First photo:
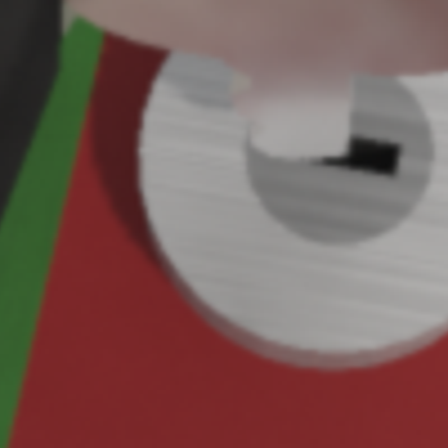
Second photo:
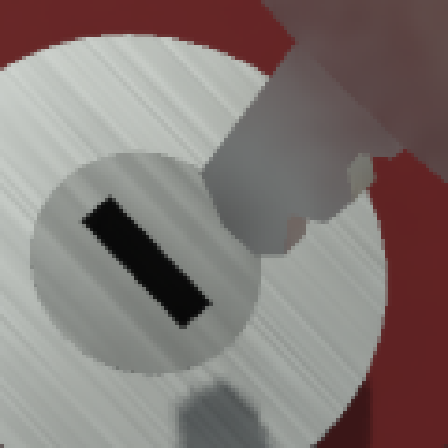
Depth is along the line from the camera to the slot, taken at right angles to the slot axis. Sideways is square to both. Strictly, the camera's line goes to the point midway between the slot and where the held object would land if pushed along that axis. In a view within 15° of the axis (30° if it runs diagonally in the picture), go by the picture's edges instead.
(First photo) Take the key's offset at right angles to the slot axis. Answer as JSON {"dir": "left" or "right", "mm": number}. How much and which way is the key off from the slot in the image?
{"dir": "left", "mm": 4.0}
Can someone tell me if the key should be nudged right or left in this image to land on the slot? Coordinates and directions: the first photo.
It should be nudged right.
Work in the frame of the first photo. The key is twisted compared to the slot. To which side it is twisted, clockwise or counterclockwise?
Counterclockwise
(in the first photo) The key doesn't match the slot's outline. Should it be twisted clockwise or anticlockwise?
clockwise
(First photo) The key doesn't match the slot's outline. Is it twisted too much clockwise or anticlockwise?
anticlockwise
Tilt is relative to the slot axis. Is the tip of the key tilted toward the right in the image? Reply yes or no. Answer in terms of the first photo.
yes
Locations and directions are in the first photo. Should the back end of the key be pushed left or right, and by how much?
Right, 2°
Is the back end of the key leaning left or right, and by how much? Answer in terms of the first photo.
Left, 2°
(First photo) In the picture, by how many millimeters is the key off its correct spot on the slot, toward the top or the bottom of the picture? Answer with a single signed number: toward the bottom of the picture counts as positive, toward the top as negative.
+2.1 mm
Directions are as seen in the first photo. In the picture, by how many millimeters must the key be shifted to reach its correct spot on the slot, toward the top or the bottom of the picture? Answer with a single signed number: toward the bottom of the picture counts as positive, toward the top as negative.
-2.1 mm
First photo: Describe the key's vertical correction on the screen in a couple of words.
Move it up
